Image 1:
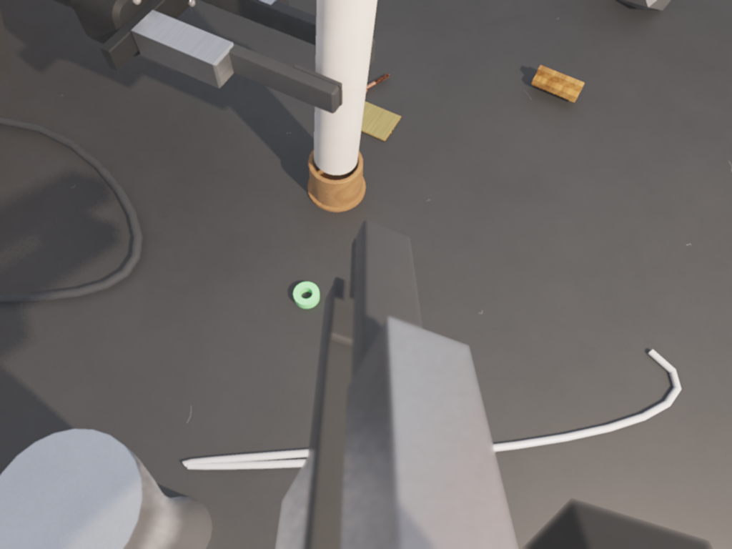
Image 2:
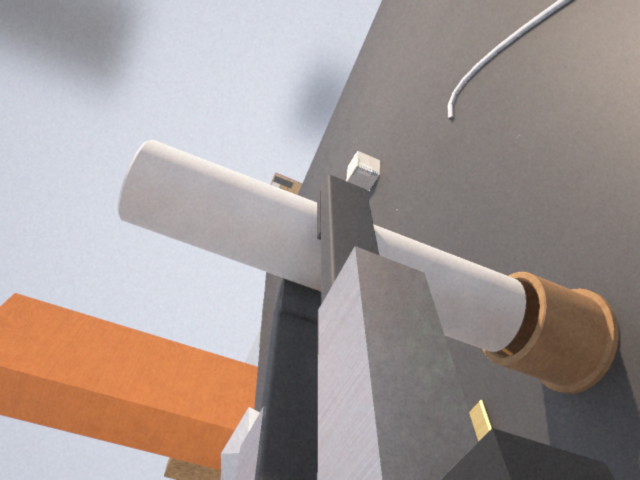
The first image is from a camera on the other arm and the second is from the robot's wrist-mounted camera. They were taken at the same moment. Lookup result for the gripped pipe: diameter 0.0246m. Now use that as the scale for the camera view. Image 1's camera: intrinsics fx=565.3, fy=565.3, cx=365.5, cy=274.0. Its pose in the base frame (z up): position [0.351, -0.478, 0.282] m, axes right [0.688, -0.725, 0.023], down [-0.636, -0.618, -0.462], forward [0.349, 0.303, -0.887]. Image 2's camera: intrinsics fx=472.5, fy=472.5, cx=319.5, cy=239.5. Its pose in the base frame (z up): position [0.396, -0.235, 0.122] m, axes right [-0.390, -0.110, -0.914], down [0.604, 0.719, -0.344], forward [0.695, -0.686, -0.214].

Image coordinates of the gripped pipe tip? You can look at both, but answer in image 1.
[335, 157]
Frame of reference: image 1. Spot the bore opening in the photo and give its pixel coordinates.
[335, 161]
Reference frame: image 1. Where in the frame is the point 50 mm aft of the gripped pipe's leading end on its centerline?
[340, 91]
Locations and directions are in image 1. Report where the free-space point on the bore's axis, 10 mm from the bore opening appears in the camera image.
[335, 149]
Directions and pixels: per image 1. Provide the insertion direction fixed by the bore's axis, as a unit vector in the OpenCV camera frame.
[-0.02, 0.46, 0.89]
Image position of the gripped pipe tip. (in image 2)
[500, 314]
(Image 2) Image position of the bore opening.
[508, 316]
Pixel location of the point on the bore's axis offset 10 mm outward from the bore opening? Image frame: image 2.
[482, 307]
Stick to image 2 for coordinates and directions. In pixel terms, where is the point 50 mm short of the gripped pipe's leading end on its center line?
[358, 261]
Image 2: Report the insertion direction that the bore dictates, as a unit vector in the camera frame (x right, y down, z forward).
[0.91, 0.34, 0.21]
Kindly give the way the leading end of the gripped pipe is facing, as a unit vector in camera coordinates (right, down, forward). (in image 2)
[0.93, 0.35, 0.14]
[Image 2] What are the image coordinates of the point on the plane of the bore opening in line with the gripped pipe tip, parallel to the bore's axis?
[508, 317]
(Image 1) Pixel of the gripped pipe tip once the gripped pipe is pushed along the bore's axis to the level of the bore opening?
[335, 161]
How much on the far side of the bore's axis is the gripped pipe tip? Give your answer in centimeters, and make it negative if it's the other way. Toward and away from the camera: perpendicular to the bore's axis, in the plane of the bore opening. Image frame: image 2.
0.01
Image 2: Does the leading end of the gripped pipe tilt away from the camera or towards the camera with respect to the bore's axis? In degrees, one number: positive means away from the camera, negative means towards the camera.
-4
